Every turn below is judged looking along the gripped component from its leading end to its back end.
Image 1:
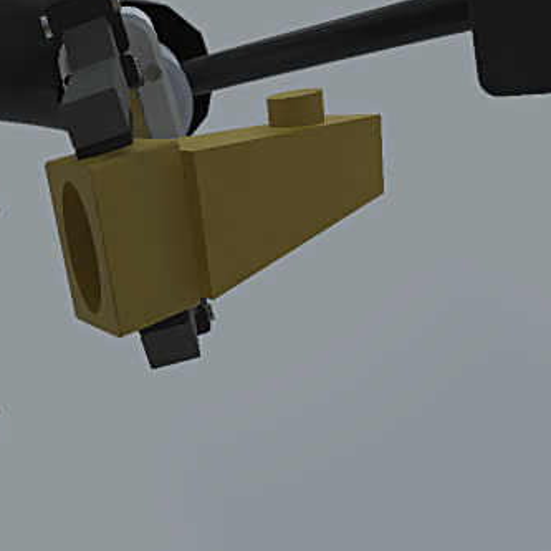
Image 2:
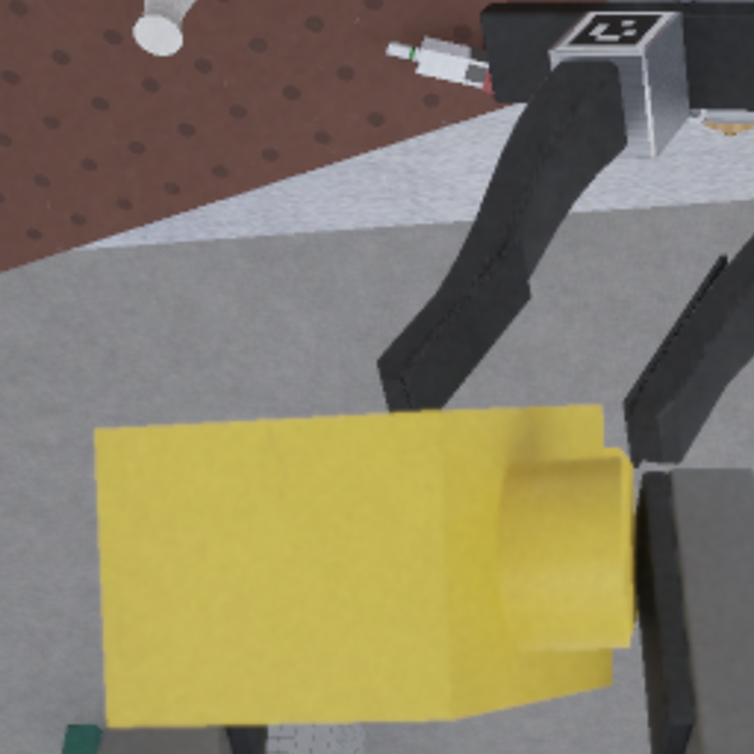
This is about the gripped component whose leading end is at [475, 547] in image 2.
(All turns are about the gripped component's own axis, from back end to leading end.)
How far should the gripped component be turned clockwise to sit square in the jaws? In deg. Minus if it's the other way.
-2

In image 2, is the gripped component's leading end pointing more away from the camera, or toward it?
away
